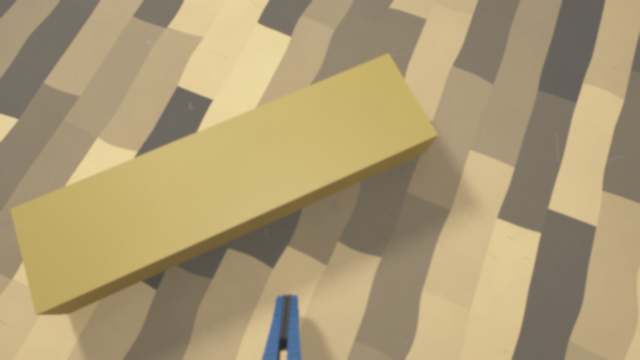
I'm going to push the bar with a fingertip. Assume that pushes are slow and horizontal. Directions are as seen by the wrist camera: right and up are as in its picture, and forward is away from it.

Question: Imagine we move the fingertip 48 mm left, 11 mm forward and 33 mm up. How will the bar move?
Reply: It slides, and turns clockwise by about 20° (seen from above).
